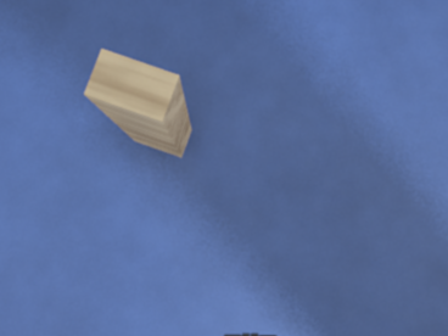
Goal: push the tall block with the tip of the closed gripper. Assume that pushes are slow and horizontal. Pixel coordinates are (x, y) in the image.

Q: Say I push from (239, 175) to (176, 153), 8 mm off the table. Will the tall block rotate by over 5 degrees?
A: Yes
